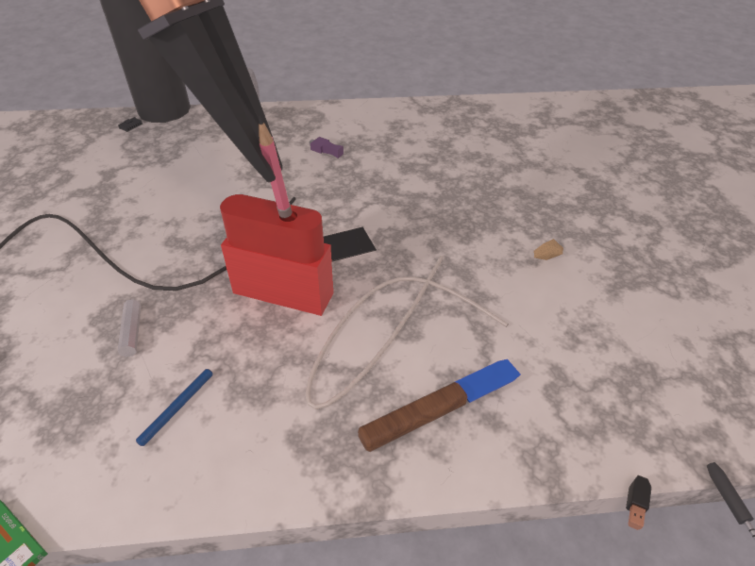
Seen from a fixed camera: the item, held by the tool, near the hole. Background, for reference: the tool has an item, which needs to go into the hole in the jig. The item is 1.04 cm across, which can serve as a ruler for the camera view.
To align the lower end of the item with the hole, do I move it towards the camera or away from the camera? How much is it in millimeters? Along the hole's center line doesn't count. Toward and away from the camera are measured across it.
0 mm
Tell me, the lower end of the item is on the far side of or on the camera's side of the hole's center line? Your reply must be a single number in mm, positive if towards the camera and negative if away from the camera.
0
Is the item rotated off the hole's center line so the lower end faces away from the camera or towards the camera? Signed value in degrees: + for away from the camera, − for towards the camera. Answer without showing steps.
13.5
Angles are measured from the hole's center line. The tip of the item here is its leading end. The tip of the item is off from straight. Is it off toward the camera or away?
away
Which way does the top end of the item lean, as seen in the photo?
Left
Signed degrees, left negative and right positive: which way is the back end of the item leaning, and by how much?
-4.5°
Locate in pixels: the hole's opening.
(288, 216)
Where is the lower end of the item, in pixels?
(285, 213)
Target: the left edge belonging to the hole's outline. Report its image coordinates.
(279, 217)
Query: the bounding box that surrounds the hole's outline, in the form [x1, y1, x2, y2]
[279, 210, 297, 221]
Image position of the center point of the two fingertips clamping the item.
(276, 175)
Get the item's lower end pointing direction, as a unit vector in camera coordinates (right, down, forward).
[0.02, 0.51, 0.86]
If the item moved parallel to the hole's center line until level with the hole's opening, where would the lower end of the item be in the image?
(286, 216)
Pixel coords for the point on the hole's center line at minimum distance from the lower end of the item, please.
(287, 212)
